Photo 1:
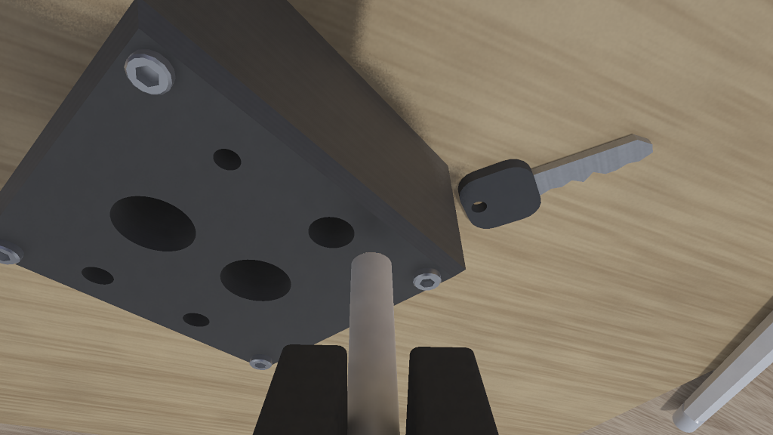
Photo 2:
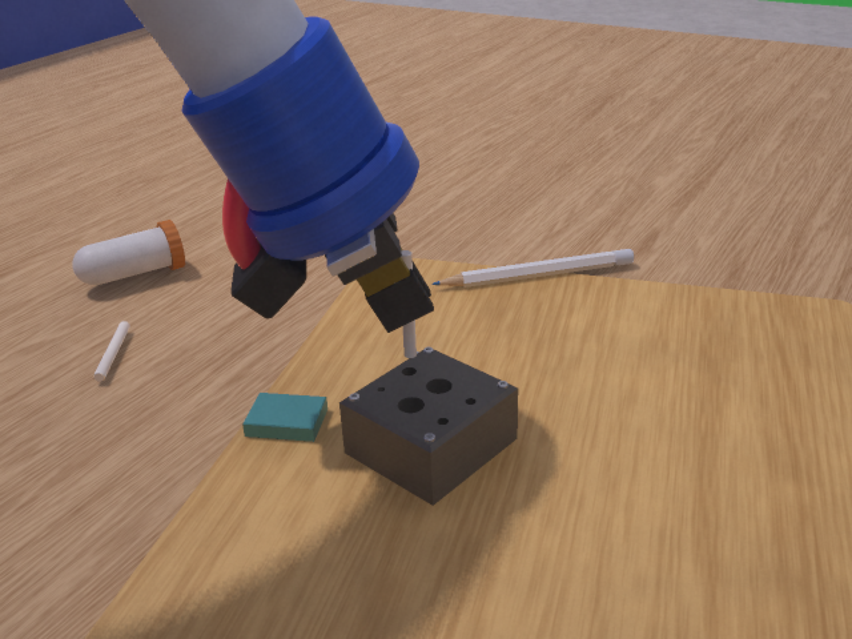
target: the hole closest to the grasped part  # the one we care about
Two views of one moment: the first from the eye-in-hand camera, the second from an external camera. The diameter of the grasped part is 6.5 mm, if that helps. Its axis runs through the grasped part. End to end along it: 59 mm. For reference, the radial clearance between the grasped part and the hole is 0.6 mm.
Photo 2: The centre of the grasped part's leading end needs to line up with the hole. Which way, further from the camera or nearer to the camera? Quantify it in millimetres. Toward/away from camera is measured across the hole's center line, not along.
Nearer, 7 mm
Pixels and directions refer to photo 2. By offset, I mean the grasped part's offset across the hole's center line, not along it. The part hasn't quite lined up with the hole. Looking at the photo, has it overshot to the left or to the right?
It has overshot to the right.
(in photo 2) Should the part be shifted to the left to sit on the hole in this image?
Yes
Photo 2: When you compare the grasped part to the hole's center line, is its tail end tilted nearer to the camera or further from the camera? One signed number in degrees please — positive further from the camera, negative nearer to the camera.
+1
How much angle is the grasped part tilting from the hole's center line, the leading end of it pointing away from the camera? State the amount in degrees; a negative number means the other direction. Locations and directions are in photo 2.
-1
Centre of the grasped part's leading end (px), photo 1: (371, 263)
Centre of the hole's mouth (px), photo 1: (331, 233)
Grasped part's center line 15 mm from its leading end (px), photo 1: (372, 348)
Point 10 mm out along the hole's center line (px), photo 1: (326, 281)
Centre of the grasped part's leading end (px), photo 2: (410, 355)
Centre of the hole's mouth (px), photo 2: (409, 371)
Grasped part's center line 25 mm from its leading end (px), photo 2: (408, 313)
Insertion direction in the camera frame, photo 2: [0.04, 0.86, 0.51]
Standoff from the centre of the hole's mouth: 5 mm
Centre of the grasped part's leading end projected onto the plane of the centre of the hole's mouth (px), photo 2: (410, 363)
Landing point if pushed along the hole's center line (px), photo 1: (371, 239)
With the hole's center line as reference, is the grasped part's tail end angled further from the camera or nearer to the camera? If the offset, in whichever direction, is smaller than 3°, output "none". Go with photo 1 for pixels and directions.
none
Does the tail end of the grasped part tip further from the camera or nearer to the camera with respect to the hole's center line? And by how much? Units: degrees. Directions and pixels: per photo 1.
0°
